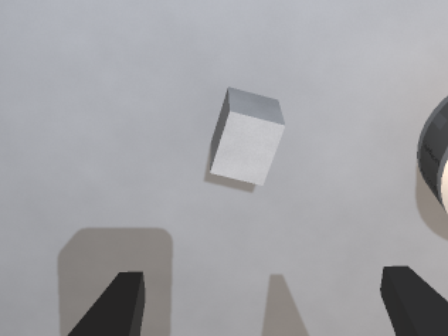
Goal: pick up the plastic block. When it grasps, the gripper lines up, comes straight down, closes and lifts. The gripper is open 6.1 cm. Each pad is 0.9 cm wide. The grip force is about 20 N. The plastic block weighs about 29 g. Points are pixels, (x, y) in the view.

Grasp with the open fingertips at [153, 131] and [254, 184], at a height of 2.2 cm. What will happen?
A finger catches its edge, and pushes it aside.
